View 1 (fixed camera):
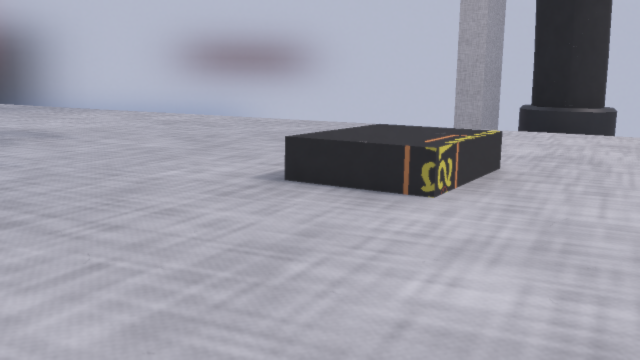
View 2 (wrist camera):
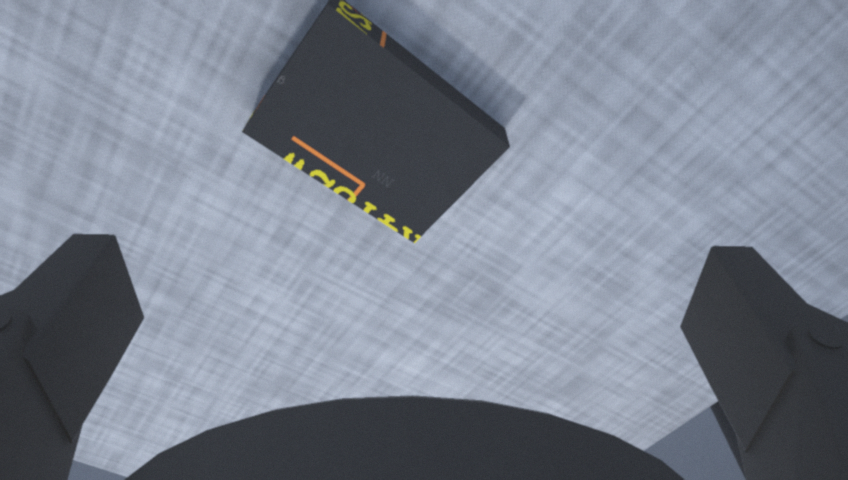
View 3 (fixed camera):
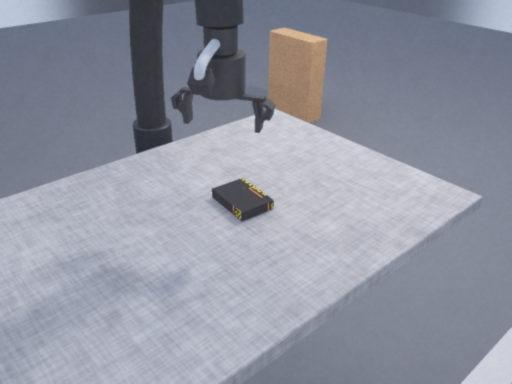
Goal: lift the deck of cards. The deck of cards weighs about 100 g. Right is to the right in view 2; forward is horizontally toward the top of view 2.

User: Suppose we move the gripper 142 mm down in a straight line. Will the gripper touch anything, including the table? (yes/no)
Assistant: no
